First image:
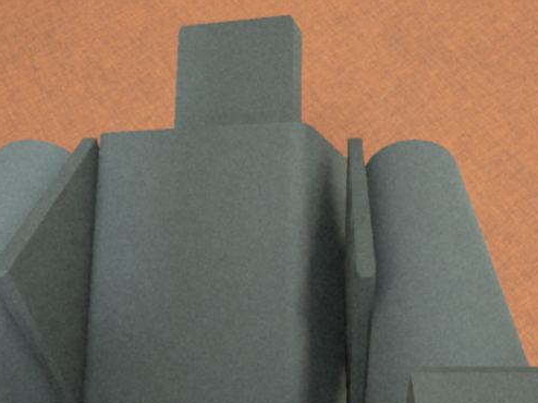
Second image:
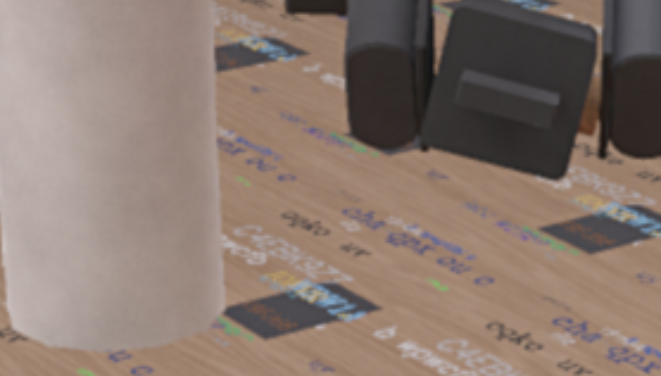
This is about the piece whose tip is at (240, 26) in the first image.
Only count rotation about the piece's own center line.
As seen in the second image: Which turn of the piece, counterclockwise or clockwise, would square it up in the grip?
counterclockwise
